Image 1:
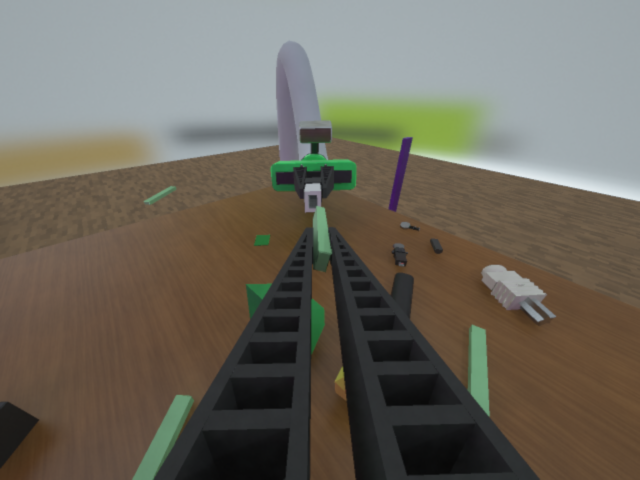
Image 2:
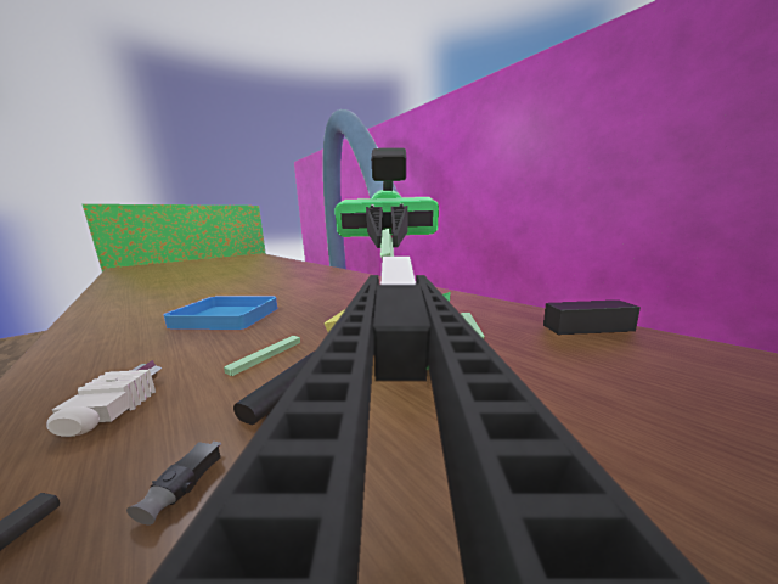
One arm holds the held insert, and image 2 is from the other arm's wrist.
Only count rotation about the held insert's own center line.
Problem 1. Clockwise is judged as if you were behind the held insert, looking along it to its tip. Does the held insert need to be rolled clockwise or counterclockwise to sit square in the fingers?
Counterclockwise

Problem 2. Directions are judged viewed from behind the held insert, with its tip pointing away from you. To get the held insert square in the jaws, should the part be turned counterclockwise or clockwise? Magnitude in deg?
Counterclockwise, 15°

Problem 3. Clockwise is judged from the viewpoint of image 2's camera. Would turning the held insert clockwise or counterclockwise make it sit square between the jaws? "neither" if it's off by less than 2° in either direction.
Clockwise

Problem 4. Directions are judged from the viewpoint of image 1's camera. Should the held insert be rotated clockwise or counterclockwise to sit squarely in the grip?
Counterclockwise

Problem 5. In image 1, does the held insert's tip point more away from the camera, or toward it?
Away
